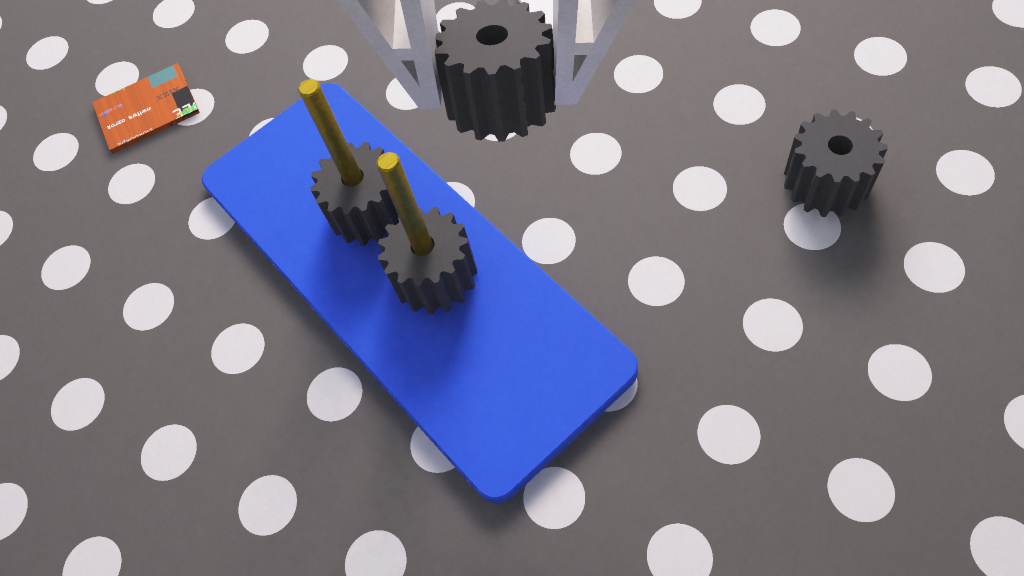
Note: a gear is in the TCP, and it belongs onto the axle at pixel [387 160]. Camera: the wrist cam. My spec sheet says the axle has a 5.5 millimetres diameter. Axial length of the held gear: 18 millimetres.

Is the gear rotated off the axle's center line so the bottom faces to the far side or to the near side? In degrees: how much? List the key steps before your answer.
Bottom at (501, 102)
10 mm back along its center line: (496, 66)
If it were straight, that would be at (495, 72)
The difference has a component of 5.9 px to the far side
At about 3.63 px/mm, that's 5.9 / 3.63 = 1.6 mm
Its top leans asin(1.6 / 10) = 9° that way, so its bottom points to the near side
Answer: 9° to the near side
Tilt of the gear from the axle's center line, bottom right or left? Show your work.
Bottom at (501, 102)
10 mm back along its center line: (496, 66)
If it were straight, that would be at (495, 72)
The difference has a component of 2.7 px right
At about 4.72 px/mm, that's 2.7 / 4.72 = 0.6 mm
Its top leans asin(0.6 / 10) = 3° that way, so its bottom points left
Answer: left
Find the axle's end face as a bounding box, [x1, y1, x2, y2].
[377, 152, 397, 169]
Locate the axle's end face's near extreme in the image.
(389, 168)
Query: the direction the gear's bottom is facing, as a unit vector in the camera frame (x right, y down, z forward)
[0.10, 0.60, 0.79]
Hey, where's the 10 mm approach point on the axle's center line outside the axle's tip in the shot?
(376, 134)
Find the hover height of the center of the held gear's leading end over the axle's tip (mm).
9.2
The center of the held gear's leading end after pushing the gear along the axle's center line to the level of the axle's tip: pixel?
(506, 128)
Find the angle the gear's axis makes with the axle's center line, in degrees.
10
